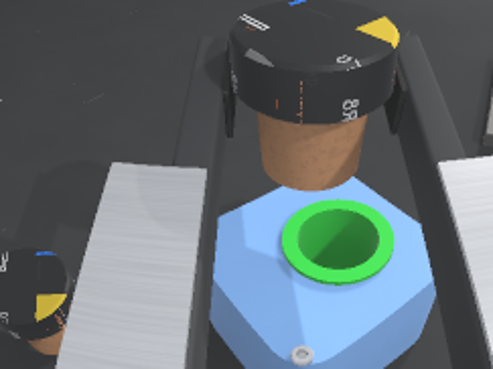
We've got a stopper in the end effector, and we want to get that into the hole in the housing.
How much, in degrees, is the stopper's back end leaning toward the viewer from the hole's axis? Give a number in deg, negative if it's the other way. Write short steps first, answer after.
If it were straight, the stopper would be seen about 49° from end-on
It's seen about 50° from end-on
Its back end leans 50 - 49 = 1° away from the viewer, so its leading end points toward the viewer
=> -1
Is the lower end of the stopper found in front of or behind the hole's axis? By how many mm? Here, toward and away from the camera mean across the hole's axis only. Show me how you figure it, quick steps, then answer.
Leading end at [310, 159], hole at [338, 237]
Gap along the axis ≈ 49.5 mm
Pushed straight in, it lands at [308, 266]
Its miss has a component of 30.3 px toward the viewer
Scale that way ≈ 2.22 px/mm
Offset = 30.3 / 2.22 = 13.6 mm
=> In front, 13.6 mm
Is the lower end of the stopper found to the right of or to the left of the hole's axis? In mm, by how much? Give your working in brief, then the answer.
Leading end at [310, 159], hole at [338, 237]
Gap along the axis ≈ 49.5 mm
Pushed straight in, it lands at [308, 266]
Its miss has a component of 28.4 px to the left
Scale that way ≈ 2.96 px/mm
Offset = 28.4 / 2.96 = 9.6 mm
=> Left, 9.6 mm
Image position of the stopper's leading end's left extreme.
[262, 156]
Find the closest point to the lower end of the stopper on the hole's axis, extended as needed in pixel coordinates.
[346, 129]
